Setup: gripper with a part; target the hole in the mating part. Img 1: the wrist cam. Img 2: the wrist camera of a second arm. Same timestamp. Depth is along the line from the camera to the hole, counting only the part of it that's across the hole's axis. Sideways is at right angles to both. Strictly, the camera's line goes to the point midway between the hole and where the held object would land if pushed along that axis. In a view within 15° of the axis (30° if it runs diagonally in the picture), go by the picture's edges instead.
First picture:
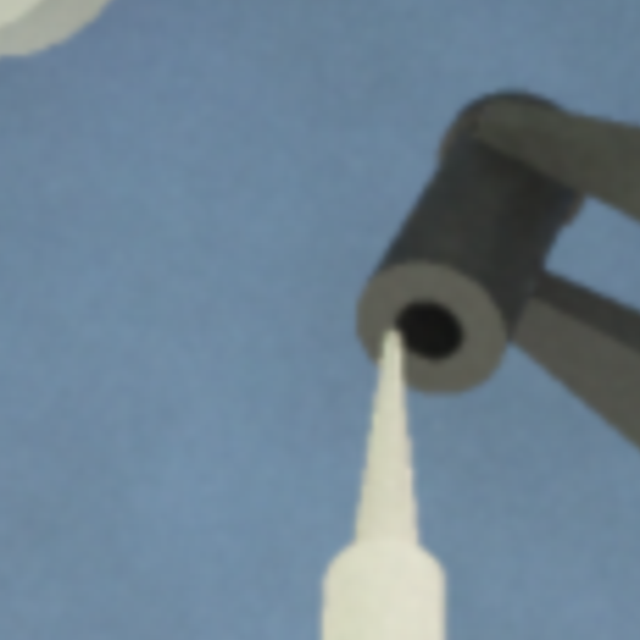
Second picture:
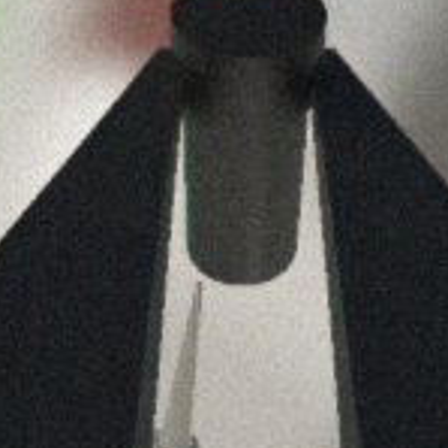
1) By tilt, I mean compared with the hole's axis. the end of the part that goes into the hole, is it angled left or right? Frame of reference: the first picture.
left
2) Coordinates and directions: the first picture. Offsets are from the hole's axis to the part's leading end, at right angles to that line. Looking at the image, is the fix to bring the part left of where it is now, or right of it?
The fix is to bring it right.
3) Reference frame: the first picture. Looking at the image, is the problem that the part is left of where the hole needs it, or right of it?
It's left of it.
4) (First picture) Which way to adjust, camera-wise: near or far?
Far.
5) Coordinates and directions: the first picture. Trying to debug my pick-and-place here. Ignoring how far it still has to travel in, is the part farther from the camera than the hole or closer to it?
Closer
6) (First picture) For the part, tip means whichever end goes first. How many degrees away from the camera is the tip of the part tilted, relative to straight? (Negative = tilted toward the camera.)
7.2°
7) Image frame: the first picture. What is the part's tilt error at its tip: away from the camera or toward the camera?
The tip is off by 7.2° away from the camera.
